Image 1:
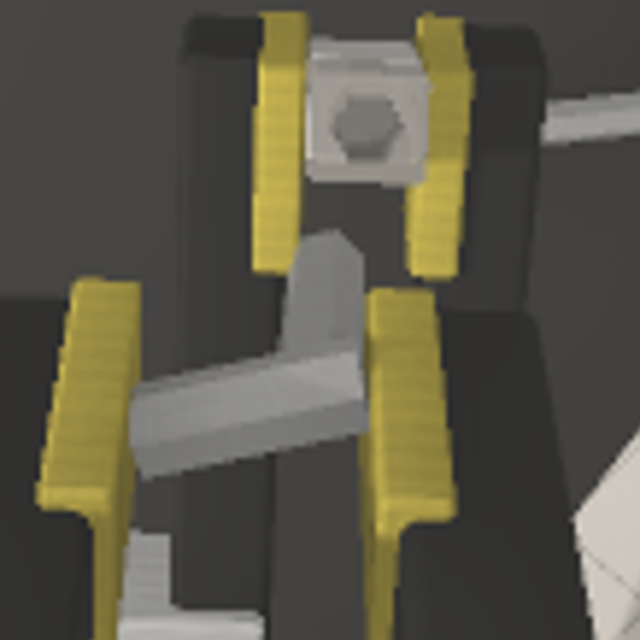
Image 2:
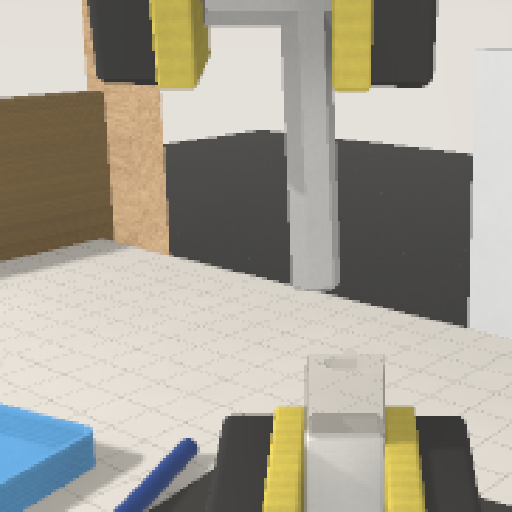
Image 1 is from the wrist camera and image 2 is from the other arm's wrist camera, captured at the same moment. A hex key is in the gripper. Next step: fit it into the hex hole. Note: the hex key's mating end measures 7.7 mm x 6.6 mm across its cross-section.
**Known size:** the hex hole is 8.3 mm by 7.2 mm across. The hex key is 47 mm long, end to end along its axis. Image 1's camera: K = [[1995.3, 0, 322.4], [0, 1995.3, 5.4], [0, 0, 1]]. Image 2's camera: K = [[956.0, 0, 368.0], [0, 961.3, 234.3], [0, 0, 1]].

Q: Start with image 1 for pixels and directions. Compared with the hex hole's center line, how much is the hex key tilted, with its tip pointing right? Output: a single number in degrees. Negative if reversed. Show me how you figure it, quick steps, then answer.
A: Tip at (326, 264)
30 mm back along its center line: (320, 347)
If it were straight, that would be at (335, 354)
The difference has a component of 14.4 px left
At about 11.56 px/mm, that's 14.4 / 11.56 = 1.2 mm
Its tail end leans asin(1.2 / 30) = 2° that way, so its tip points right
So: 2
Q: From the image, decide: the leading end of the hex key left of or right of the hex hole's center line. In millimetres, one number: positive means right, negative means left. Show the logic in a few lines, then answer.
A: Tip at (326, 264), hex hole at (368, 128)
Gap along the axis ≈ 15.1 mm
Pushed straight in, it lands at (322, 228)
Its miss has a component of 45.4 px left
Scale that way ≈ 9.21 px/mm
Offset = 45.4 / 9.21 = 4.9 mm
So: -4.9
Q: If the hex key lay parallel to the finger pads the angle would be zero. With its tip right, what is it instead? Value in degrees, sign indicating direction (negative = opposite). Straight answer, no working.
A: 2
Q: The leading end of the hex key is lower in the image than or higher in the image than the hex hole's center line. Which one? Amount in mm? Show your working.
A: Tip at (326, 264), hex hole at (368, 128)
Gap along the axis ≈ 15.1 mm
Pushed straight in, it lands at (322, 228)
Its miss has a component of 99.0 px down in the image
Scale that way ≈ 9.03 px/mm
Offset = 99.0 / 9.03 = 11.0 mm
So: lower, 11.0 mm
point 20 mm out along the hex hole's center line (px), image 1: (377, 168)
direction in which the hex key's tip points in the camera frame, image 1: [0.02, -0.11, 0.99]
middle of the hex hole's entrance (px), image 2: (345, 363)
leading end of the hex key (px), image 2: (316, 287)
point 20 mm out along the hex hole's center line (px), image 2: (346, 244)
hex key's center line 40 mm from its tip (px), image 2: (305, 19)
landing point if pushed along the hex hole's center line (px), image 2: (316, 383)
